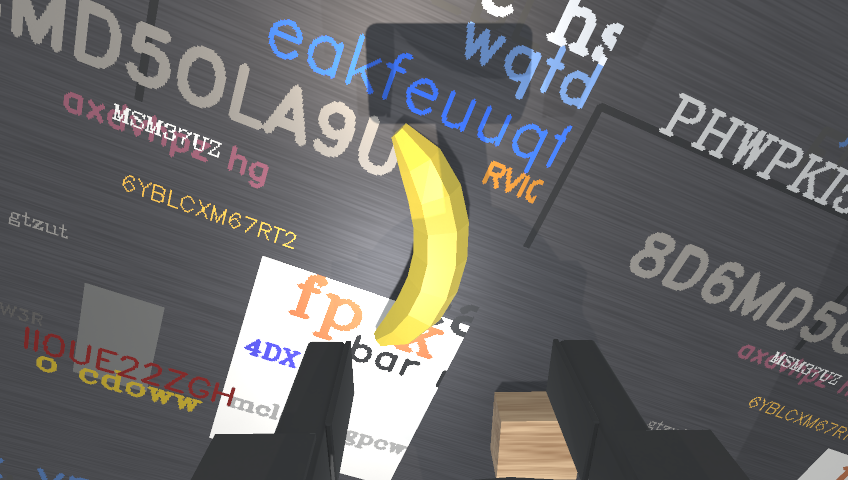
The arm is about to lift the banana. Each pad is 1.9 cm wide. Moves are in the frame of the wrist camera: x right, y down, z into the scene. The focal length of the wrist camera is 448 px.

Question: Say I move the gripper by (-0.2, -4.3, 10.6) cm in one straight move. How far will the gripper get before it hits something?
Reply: About 10.9 cm

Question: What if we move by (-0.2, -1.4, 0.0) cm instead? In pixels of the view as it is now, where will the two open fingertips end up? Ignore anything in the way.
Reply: (347, 319) and (543, 318)

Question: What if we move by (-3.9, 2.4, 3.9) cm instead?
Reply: (264, 402) and (416, 400)
